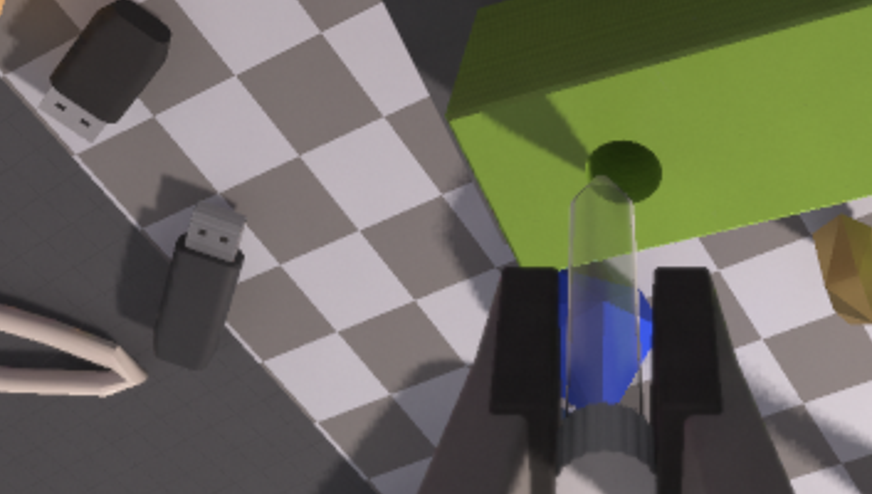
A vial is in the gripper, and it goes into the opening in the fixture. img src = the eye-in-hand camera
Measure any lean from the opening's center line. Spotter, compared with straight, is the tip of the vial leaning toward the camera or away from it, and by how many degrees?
Away from the camera, 4°
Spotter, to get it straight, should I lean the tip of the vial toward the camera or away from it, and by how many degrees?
Toward the camera, 4°
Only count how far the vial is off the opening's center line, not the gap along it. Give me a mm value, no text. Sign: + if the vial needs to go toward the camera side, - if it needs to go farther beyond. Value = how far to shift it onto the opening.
1.3
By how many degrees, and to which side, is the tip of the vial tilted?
5° to the left
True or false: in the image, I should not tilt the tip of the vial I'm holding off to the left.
True
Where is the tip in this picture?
(601, 181)
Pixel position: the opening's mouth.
(623, 172)
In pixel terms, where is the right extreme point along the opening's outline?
(661, 177)
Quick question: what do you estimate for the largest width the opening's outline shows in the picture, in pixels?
77 px
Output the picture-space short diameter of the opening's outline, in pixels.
63 px
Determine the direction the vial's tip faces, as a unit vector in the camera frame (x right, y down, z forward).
[-0.01, -0.57, 0.82]
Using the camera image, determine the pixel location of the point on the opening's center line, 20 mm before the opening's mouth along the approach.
(613, 252)
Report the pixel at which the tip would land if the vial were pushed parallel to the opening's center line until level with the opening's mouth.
(602, 176)
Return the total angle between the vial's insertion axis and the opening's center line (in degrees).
6°
